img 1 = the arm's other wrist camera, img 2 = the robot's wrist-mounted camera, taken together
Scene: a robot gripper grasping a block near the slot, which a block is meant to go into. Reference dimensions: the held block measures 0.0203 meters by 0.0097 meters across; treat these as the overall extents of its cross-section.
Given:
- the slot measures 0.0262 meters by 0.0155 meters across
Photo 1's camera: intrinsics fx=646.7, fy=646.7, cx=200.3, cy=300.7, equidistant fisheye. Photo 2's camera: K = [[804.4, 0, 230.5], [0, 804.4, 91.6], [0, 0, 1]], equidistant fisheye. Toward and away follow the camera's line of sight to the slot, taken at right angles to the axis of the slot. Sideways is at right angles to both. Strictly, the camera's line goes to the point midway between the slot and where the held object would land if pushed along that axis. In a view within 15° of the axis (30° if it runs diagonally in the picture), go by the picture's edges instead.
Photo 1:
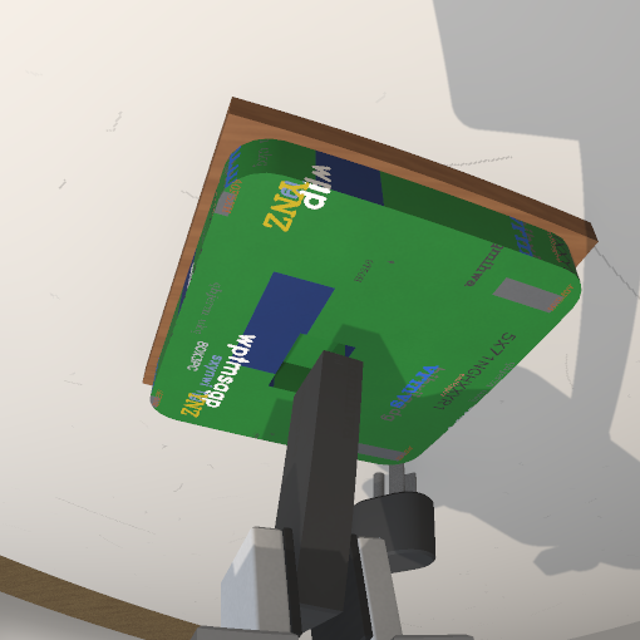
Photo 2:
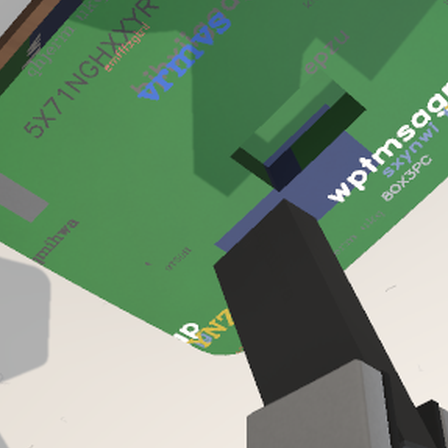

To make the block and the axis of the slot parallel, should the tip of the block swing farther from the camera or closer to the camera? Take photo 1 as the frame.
Closer
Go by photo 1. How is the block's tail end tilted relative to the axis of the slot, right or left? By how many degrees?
Left, 4 degrees
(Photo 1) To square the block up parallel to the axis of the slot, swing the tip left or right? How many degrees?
Left, 4 degrees
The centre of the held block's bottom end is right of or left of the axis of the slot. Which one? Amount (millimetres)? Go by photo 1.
Right, 4.4 mm
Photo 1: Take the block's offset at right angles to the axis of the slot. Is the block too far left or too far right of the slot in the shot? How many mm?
Right, 4.4 mm
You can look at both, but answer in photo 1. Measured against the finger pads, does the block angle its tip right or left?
Right
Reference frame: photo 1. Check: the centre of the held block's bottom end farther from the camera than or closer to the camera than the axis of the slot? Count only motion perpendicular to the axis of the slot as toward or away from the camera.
Closer
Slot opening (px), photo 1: [310, 367]
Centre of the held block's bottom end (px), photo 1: [327, 378]
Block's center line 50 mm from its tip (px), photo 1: [303, 581]
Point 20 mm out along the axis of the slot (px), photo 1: [307, 431]
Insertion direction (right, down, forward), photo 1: [0.13, -0.75, 0.65]
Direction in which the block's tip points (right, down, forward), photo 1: [0.19, -0.73, 0.66]
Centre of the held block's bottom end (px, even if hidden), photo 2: [263, 240]
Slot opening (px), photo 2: [298, 133]
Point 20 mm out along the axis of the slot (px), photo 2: [328, 188]
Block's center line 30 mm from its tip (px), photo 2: [313, 352]
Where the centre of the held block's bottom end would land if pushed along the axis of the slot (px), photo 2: [246, 195]
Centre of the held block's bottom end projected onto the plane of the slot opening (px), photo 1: [327, 327]
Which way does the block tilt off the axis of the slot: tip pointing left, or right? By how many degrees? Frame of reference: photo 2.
Left, 1 degree
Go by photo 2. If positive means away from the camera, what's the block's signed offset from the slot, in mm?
+9.2 mm
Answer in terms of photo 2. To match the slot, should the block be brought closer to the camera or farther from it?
Closer
